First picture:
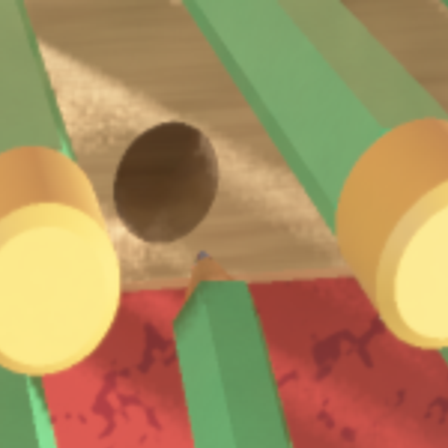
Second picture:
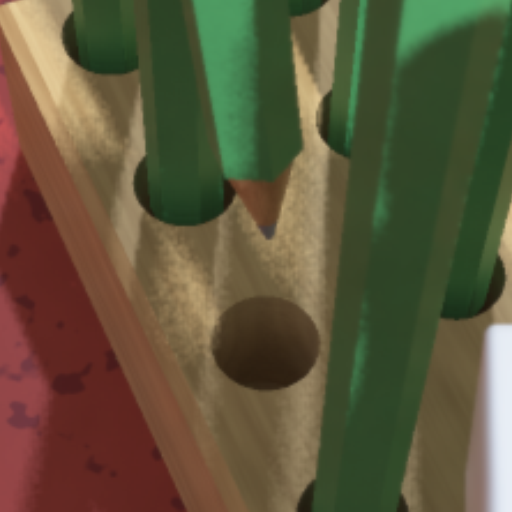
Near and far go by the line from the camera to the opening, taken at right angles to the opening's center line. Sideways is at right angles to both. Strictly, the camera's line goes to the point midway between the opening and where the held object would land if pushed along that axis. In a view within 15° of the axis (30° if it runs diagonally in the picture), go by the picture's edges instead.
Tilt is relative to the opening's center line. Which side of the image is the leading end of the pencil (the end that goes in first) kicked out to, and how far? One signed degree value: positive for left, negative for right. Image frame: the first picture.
-5°

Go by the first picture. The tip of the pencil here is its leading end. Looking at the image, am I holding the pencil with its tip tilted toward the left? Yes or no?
No

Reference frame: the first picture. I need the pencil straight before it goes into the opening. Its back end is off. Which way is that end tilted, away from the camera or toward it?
Away from the camera.

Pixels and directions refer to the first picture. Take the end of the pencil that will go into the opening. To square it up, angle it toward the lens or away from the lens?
Away from the lens

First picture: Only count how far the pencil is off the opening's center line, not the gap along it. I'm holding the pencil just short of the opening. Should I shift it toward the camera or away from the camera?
I should shift it toward the camera.

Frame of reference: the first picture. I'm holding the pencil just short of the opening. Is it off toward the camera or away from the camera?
It's off away from the camera.
